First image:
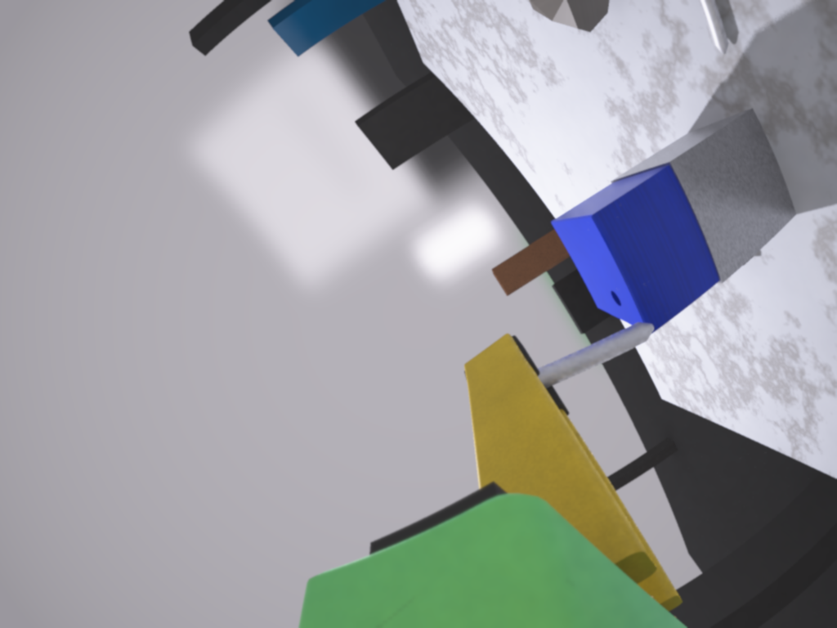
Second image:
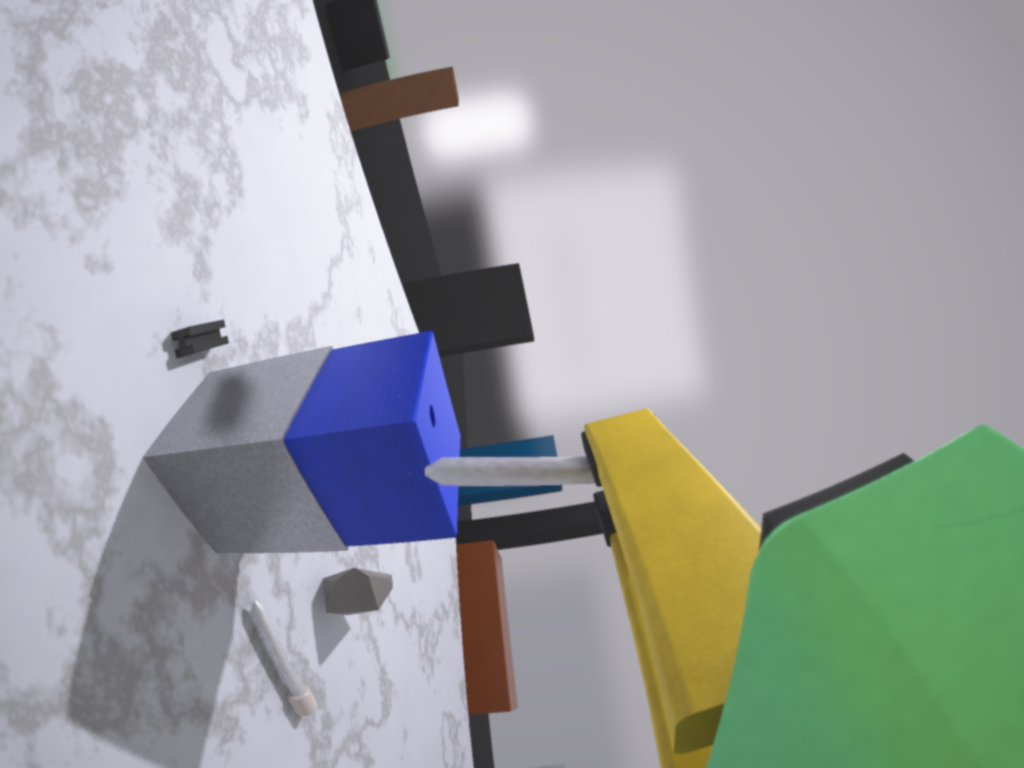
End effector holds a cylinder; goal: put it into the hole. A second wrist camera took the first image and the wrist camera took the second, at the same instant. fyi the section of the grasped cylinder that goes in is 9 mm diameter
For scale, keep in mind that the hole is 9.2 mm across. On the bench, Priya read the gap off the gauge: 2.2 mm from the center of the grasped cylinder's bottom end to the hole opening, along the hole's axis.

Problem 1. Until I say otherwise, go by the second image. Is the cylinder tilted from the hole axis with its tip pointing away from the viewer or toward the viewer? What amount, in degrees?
toward, 5 degrees
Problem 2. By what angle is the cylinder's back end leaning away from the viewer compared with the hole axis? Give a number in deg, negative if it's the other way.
+5
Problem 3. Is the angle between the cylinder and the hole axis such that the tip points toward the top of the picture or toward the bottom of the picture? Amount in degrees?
up, 8 degrees
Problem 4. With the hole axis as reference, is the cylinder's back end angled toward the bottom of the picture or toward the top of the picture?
down
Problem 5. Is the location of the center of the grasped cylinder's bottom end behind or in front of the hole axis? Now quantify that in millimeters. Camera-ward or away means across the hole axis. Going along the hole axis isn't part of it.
in front, 33 mm
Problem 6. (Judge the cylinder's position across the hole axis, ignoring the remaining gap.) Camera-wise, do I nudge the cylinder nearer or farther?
farther
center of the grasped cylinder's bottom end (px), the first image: (652, 326)
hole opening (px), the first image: (616, 298)
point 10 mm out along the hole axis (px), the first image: (600, 308)
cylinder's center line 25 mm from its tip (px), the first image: (604, 350)
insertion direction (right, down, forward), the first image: [0.83, -0.53, -0.19]
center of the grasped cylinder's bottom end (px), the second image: (425, 471)
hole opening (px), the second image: (432, 416)
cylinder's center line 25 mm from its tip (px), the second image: (504, 471)
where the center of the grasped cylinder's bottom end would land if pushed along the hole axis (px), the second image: (419, 472)
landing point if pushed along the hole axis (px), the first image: (655, 324)
